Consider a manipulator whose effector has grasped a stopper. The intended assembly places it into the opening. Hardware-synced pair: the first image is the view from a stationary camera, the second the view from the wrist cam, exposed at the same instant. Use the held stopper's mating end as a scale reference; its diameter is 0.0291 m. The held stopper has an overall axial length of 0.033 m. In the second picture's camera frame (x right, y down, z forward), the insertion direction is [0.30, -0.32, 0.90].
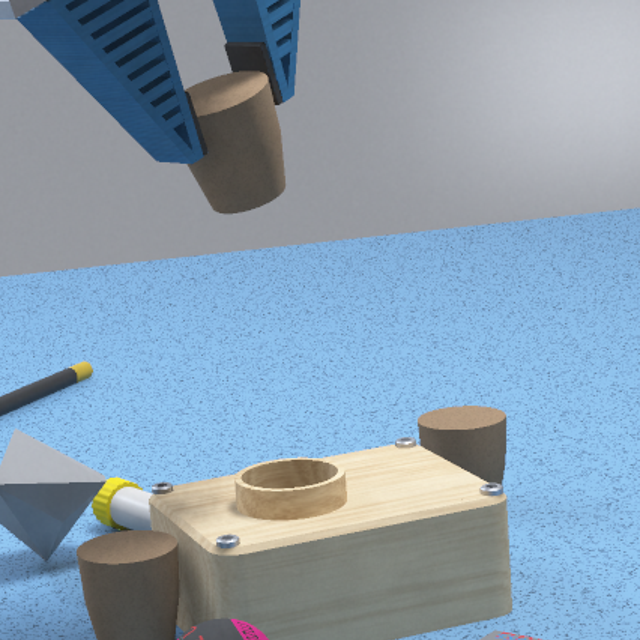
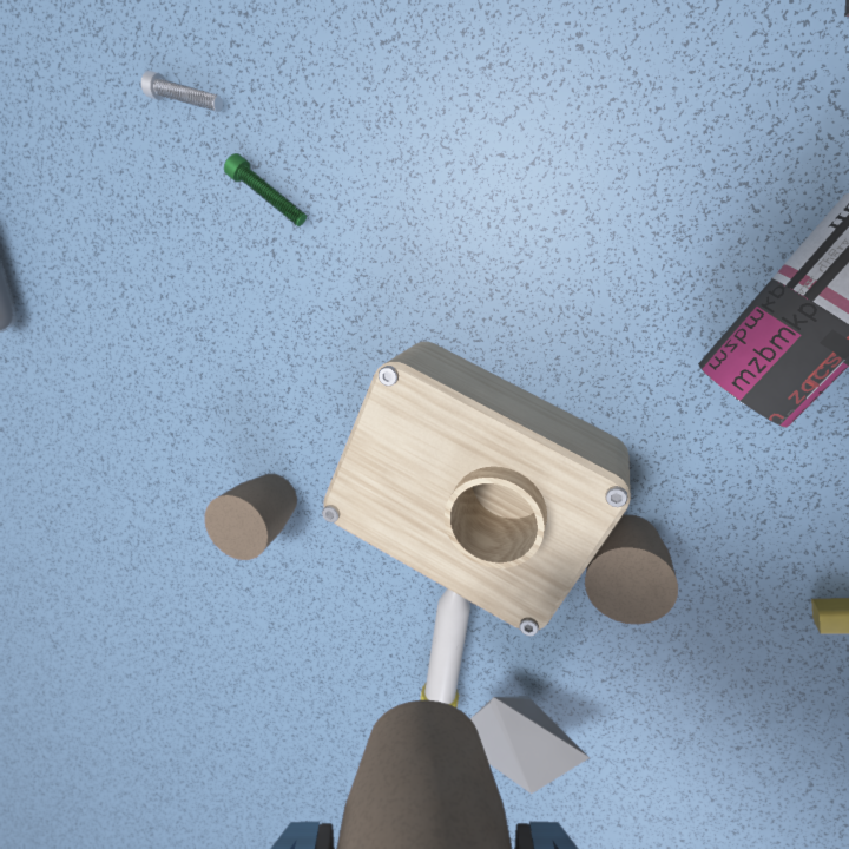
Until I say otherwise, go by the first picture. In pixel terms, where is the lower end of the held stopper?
(248, 195)

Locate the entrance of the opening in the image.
(289, 473)

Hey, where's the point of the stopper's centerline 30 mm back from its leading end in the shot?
(219, 103)

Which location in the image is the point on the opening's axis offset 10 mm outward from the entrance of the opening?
(286, 442)

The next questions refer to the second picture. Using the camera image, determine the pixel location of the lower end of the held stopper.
(424, 743)

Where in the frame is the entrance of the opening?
(492, 523)

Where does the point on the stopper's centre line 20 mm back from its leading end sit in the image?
(424, 840)

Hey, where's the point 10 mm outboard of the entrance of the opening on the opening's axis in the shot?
(486, 538)

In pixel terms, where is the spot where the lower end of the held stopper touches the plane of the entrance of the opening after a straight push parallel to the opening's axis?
(500, 537)

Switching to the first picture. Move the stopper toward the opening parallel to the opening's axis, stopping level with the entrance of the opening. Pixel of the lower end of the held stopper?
(272, 473)

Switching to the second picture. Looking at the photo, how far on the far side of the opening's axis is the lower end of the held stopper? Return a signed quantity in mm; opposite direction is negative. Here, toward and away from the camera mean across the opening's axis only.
3.8

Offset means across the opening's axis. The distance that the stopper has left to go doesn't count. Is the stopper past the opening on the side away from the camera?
Yes

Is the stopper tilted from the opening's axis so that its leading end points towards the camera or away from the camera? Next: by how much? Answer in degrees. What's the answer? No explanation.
away, 6°

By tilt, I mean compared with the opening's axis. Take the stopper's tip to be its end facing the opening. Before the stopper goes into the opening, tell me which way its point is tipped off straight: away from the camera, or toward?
Away

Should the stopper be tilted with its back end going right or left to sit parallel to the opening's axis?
left

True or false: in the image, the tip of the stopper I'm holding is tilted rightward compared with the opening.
False

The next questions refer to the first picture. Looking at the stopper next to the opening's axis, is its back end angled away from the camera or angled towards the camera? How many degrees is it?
towards, 13°

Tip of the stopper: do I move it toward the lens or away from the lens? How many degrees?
Toward the lens, 13°
